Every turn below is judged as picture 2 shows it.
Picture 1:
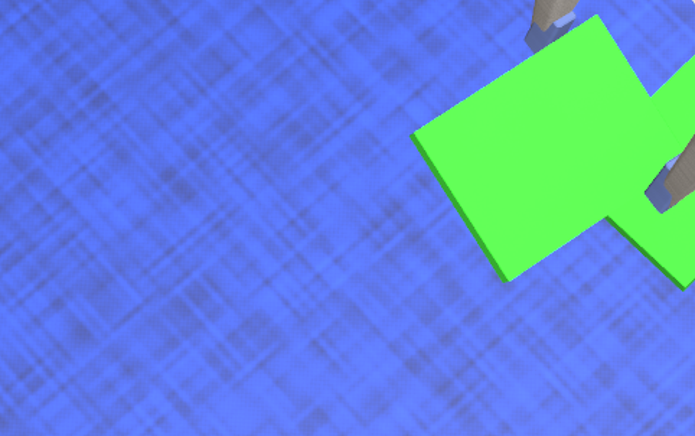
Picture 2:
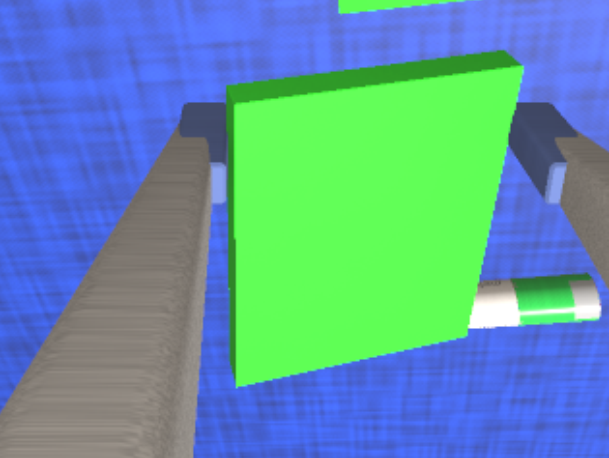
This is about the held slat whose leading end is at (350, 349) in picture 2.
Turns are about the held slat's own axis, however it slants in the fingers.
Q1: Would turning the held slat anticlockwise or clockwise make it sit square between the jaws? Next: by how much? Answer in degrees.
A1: 14° clockwise
